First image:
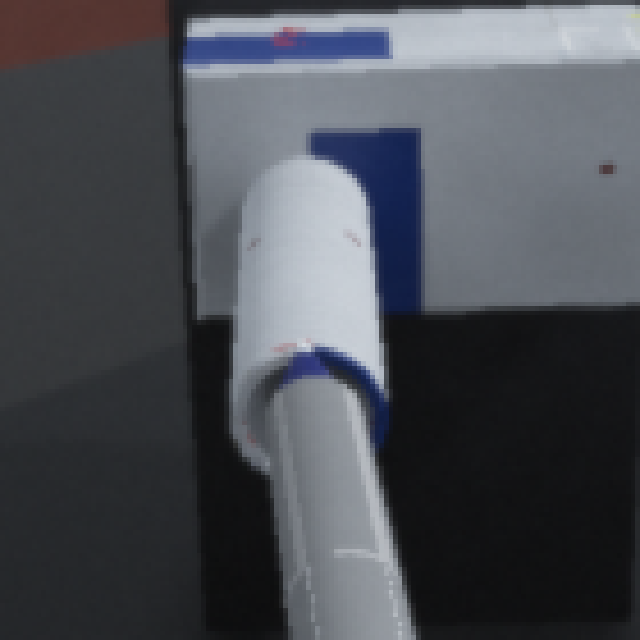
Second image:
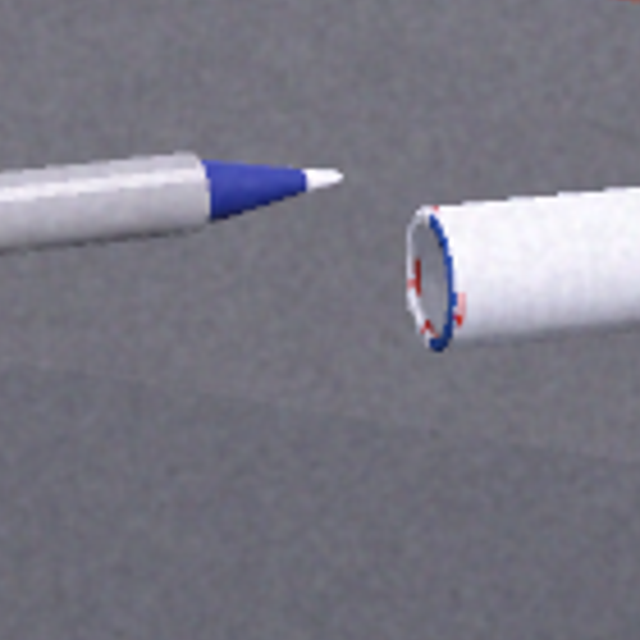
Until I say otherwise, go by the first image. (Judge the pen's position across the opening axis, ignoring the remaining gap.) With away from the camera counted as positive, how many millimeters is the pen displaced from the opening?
-11.4 mm

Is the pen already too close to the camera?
Yes

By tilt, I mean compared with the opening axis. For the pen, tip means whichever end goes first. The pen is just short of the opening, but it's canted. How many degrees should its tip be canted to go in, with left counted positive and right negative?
-3.8°
